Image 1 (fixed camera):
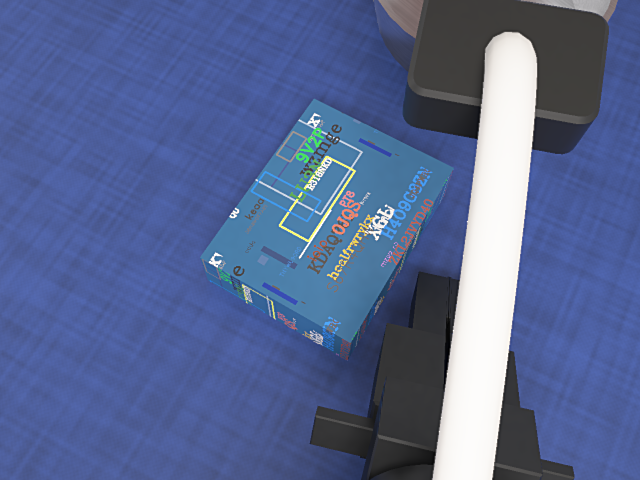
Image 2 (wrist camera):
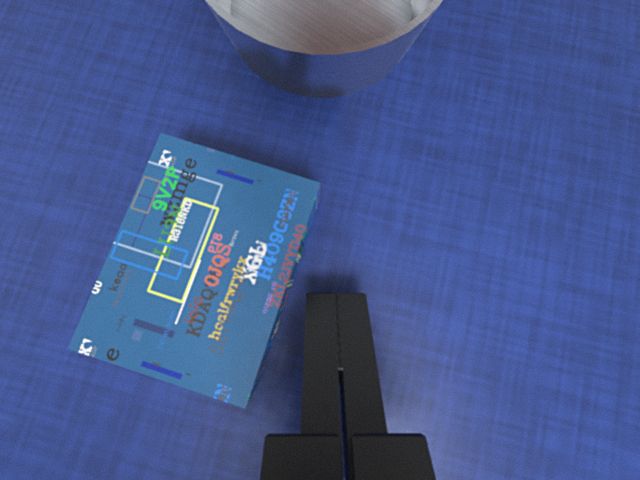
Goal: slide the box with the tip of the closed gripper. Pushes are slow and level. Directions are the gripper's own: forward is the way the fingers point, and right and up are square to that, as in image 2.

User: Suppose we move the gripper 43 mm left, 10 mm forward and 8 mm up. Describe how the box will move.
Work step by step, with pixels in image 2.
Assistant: The push goes from (334, 301) to (252, 276).
In image 2, it goes mostly left.
The center of mass is at (213, 262). Projected to the push's height, it's at (218, 263).
The push's line passes through the center of mass.
Pushing left, through the center of mass, slides it with almost no turn.
Answer: It slides along with almost no turn.

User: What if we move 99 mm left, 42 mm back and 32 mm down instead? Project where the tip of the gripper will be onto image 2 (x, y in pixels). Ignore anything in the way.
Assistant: (129, 411)
